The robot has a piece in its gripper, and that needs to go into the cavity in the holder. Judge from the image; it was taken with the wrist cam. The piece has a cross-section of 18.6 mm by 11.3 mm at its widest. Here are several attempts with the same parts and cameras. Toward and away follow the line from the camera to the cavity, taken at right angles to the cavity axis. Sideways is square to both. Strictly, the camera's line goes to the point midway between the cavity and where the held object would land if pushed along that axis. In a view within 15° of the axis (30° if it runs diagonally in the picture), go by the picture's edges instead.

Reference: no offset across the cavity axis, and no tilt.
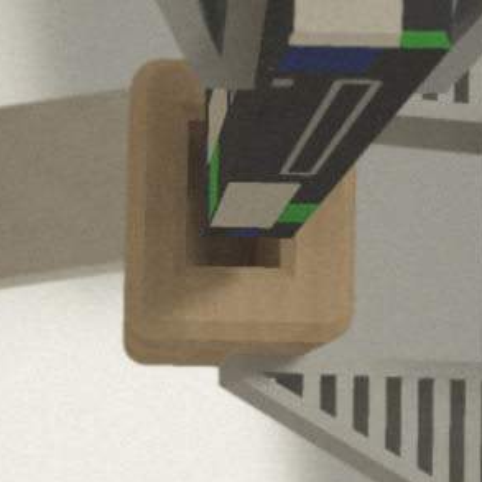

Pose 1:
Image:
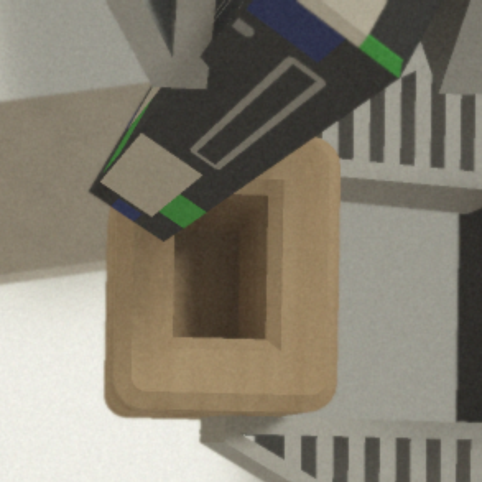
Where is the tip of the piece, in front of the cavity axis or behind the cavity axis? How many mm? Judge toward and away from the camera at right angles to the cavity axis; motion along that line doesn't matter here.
behind, 5 mm
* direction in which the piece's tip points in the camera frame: [-0.24, 0.00, 0.97]

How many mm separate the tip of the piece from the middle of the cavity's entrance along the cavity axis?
Hard to tell from nearly end-on: about 8 to 22 mm. A look from the side would settle it.

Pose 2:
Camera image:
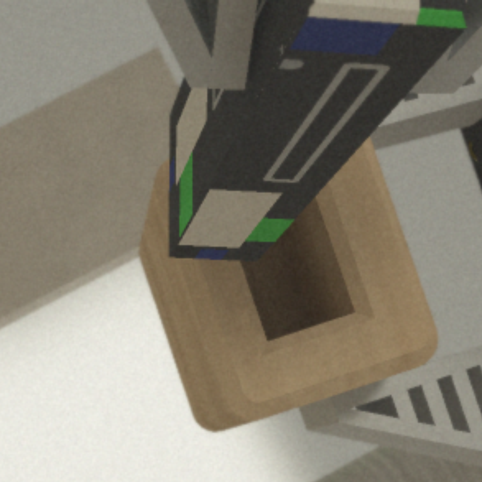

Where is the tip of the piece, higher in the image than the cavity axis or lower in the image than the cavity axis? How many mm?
higher, 5 mm
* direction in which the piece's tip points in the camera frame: [-0.10, 0.10, 0.99]
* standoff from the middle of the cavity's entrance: 13 mm

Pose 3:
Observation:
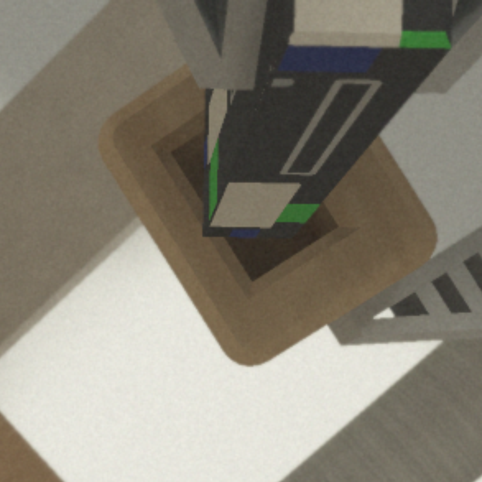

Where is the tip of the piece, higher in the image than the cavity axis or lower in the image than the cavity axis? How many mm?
higher, 2 mm
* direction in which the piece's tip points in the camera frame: [0.00, 0.02, 1.00]

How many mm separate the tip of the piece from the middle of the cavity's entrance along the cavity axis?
Hard to tell from nearly end-on: about 0 to 13 mm. A look from the side would settle it.

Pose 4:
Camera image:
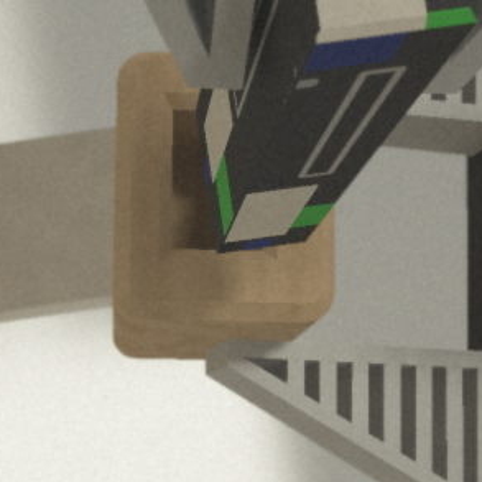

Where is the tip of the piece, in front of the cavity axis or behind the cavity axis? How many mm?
in front, 4 mm
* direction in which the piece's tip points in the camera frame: [0.00, 0.06, 1.00]
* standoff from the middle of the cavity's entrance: 15 mm

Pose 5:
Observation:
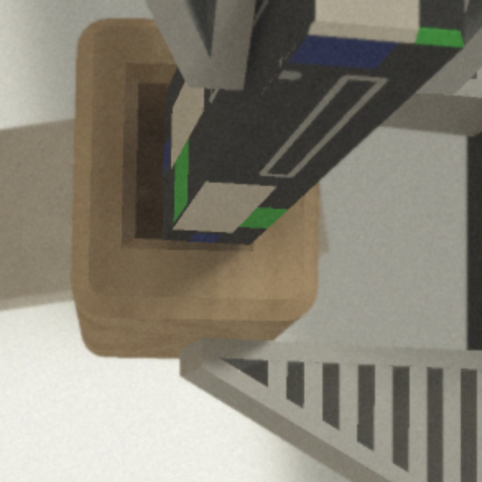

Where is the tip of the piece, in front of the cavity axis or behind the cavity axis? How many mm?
in front, 2 mm
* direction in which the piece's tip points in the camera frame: [-0.12, 0.04, 0.99]
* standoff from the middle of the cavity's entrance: 1 mm

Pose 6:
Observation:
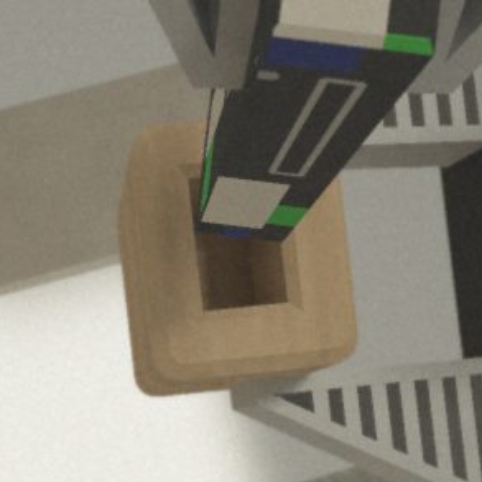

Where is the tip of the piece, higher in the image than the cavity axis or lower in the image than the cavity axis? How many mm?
higher, 4 mm
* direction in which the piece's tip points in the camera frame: [0.00, 0.02, 1.00]
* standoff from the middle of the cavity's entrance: 23 mm

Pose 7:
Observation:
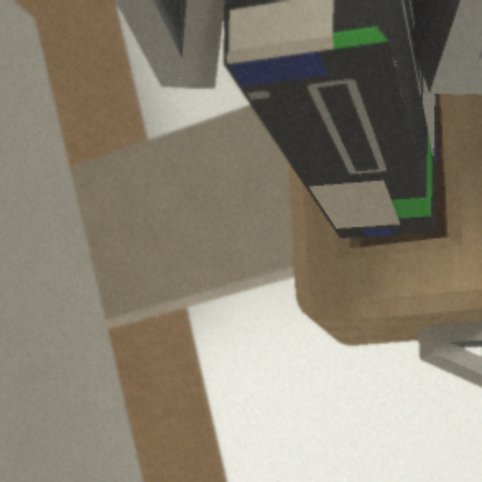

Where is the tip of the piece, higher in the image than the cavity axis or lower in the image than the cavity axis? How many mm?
lower, 4 mm
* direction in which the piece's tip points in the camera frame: [0.38, 0.03, 0.92]
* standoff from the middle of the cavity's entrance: 16 mm
